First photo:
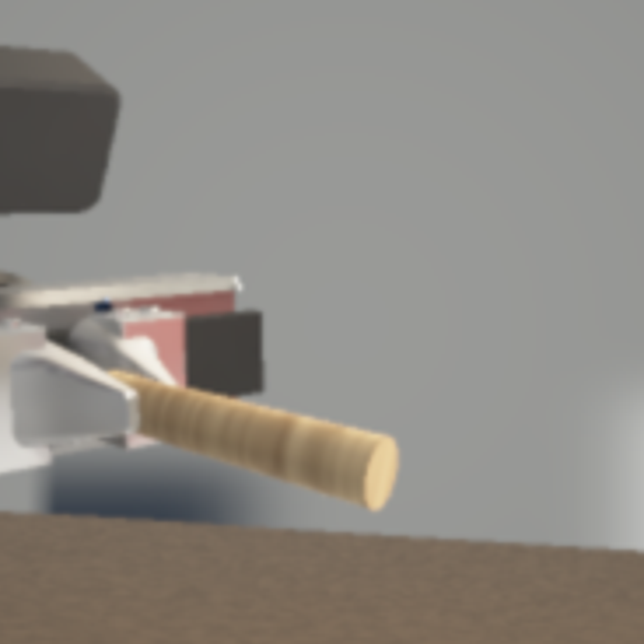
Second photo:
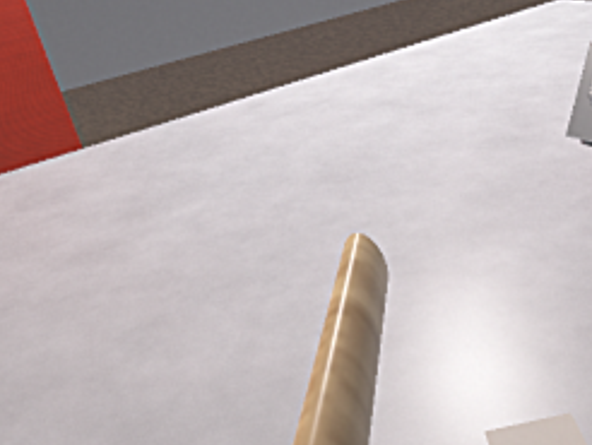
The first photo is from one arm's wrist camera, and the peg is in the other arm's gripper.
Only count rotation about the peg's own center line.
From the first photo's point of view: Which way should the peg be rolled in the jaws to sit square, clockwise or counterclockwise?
counterclockwise
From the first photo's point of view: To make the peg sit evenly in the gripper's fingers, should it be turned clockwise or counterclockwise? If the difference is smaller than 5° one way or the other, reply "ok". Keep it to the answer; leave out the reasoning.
counterclockwise
